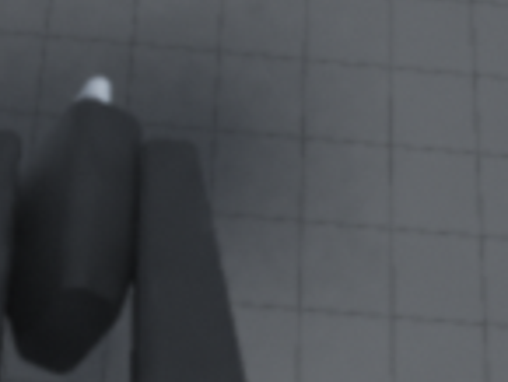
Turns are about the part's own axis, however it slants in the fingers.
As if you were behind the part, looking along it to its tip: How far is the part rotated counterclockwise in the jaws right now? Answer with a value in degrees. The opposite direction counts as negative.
-29

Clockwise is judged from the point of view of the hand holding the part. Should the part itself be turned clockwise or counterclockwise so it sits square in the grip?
Counterclockwise
